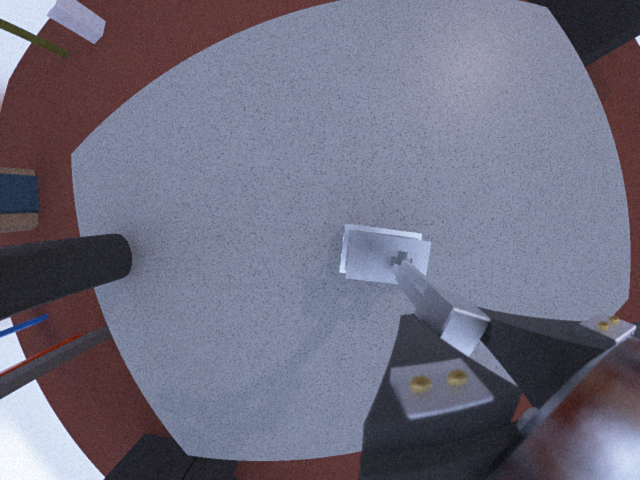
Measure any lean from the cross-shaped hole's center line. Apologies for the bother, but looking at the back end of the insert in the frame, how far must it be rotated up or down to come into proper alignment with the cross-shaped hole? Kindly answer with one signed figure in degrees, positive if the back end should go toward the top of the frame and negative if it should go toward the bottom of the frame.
+5°

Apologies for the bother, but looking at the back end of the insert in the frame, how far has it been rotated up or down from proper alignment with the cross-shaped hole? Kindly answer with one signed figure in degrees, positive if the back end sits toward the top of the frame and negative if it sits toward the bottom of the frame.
-5°

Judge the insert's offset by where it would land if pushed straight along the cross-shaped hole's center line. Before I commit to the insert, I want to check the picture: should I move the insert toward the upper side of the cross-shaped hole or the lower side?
Move it toward the upper side in the picture.

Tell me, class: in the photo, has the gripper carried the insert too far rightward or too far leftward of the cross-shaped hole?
It has carried it too far leftward.

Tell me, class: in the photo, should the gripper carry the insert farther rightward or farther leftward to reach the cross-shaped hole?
It should carry it farther rightward.

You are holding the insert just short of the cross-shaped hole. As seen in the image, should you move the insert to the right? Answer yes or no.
Yes

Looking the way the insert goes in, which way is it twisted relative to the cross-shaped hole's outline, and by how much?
Clockwise, 14°

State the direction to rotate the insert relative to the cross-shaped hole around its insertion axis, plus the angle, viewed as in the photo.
counterclockwise, 14°

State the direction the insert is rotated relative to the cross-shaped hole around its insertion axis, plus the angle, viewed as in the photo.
clockwise, 14°

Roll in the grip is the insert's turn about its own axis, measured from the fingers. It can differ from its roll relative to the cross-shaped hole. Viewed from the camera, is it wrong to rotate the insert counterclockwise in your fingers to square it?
No

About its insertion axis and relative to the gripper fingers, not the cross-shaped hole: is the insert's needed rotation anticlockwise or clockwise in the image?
anticlockwise

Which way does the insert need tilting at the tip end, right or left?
Right
